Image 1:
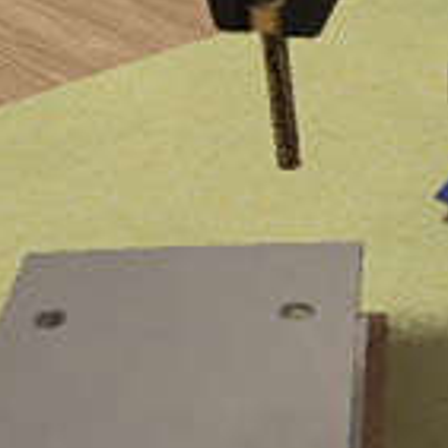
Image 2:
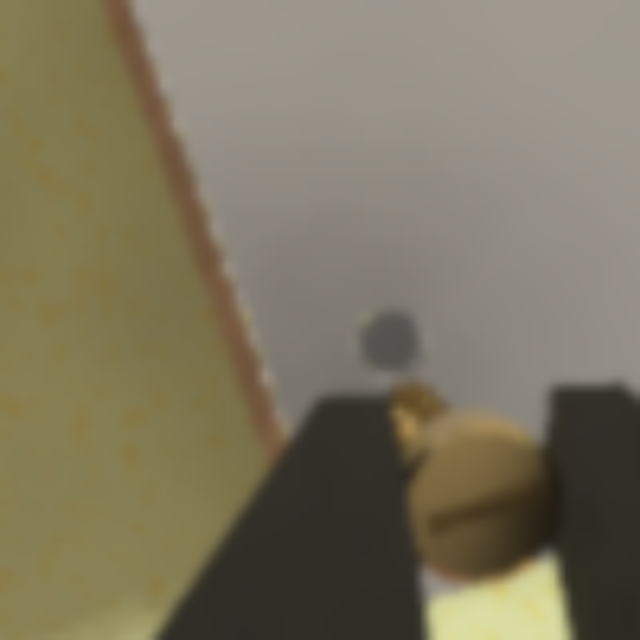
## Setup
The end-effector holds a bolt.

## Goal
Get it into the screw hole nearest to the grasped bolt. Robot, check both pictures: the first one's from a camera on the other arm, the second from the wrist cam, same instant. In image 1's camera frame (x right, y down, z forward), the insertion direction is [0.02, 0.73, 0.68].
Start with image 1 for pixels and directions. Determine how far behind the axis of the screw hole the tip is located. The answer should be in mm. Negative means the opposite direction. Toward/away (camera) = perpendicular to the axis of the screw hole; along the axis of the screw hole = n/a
-0.6
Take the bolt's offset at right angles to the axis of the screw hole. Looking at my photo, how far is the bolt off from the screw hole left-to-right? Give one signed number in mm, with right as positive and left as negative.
+1.3 mm
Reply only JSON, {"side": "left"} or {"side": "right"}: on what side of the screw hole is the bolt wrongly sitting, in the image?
{"side": "right"}
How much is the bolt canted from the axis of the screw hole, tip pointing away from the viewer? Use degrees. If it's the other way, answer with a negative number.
+1.5
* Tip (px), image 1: (289, 165)
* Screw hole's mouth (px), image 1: (296, 311)
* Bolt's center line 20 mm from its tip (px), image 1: (278, 76)
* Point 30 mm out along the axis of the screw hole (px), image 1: (285, 192)
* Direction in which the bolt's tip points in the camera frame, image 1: [0.05, 0.71, 0.70]
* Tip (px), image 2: (410, 410)
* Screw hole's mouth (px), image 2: (391, 343)
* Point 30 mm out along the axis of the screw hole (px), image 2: (420, 394)
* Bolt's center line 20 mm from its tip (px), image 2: (444, 454)
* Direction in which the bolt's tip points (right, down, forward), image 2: [0.07, -0.05, 1.00]
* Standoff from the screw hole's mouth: 36.7 mm
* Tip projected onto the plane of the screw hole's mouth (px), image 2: (377, 344)
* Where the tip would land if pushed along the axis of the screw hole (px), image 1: (302, 312)
